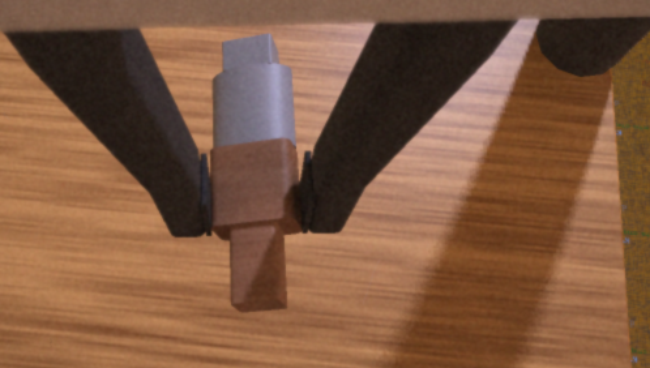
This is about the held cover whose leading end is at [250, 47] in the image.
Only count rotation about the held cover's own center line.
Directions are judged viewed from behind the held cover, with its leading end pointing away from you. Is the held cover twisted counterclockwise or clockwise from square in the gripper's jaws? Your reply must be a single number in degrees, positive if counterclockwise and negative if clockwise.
+15

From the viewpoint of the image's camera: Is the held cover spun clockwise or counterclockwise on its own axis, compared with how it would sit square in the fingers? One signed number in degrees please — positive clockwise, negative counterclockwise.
-15

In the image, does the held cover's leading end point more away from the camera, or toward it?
Away
